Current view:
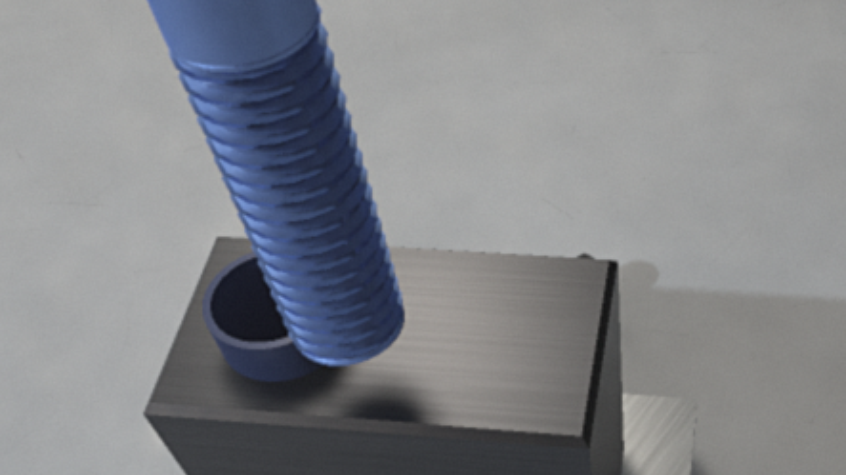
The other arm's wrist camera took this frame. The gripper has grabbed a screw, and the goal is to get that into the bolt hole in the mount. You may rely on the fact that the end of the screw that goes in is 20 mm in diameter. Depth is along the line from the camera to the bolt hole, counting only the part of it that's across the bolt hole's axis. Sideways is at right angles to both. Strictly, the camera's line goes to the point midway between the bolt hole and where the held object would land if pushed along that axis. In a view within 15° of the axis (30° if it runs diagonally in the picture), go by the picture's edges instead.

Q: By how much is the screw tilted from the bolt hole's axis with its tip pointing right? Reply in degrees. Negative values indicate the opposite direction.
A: -1
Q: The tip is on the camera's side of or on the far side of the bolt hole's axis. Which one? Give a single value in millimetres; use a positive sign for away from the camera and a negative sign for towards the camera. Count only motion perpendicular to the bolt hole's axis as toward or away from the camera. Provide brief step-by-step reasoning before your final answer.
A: Tip at (349, 324), bolt hole at (269, 296)
Gap along the axis ≈ 4.3 mm
Pushed straight in, it lands at (355, 340)
Its miss has a component of 71.1 px towards the camera
Scale that way ≈ 4.21 px/mm
Offset = 71.1 / 4.21 = 16.9 mm
Answer: -16.9
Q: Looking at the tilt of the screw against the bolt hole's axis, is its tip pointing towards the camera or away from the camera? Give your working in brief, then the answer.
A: Tip at (349, 324)
50 mm back along its center line: (255, 58)
If it were straight, that would be at (254, 67)
The difference has a component of 8.6 px away from the camera
At about 4.84 px/mm, that's 8.6 / 4.84 = 1.8 mm
Its tail end leans asin(1.8 / 50) = 2° that way, so its tip points towards the camera
Answer: towards
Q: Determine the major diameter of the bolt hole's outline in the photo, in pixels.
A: 121 px
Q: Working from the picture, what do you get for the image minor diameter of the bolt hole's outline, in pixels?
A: 86 px
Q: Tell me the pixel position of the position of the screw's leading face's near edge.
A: (365, 360)
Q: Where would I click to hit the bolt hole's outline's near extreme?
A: (285, 337)
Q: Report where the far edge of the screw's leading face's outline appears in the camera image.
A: (334, 290)
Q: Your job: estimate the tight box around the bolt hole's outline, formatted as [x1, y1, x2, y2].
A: [210, 252, 328, 342]
